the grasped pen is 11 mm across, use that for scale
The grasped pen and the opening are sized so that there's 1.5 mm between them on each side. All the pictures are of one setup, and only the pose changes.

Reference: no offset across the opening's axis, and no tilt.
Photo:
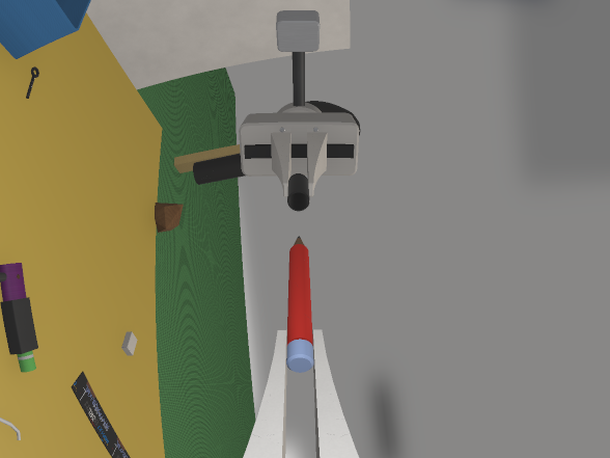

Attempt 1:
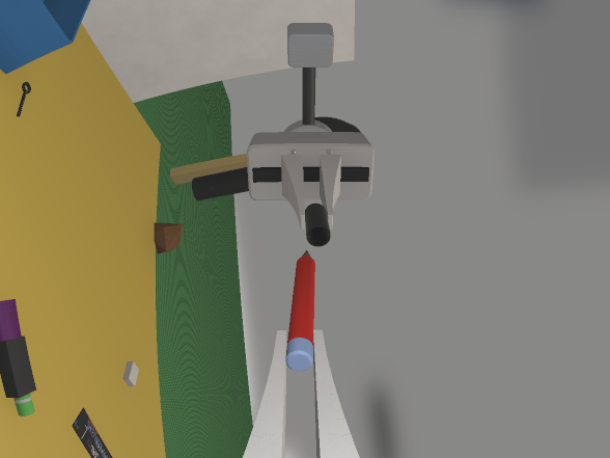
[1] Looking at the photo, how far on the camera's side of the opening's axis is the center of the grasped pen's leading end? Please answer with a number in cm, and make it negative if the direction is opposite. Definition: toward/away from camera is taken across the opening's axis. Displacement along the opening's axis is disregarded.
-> 0.1
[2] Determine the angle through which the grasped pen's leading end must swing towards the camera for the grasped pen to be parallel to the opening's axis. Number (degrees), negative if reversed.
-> 5
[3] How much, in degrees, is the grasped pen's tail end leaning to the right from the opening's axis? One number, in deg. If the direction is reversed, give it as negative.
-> -3
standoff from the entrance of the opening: 2.0 cm

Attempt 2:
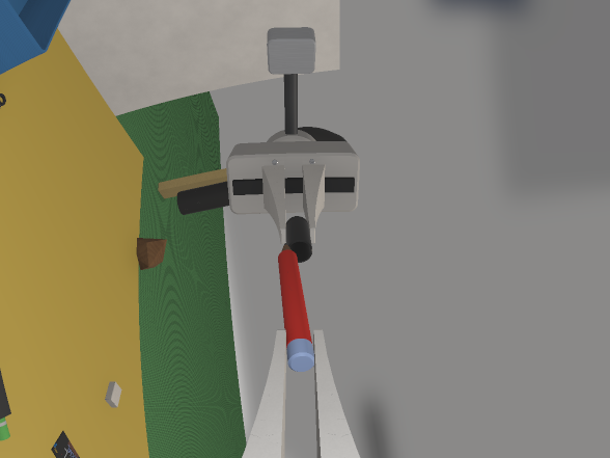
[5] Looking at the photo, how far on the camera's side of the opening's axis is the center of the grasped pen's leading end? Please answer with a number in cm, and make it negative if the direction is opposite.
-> 0.6
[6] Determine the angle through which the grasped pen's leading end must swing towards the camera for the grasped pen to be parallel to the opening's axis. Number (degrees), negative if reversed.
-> 0
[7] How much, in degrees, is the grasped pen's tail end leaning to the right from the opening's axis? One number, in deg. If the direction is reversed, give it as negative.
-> 2
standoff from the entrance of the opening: 0.0 cm
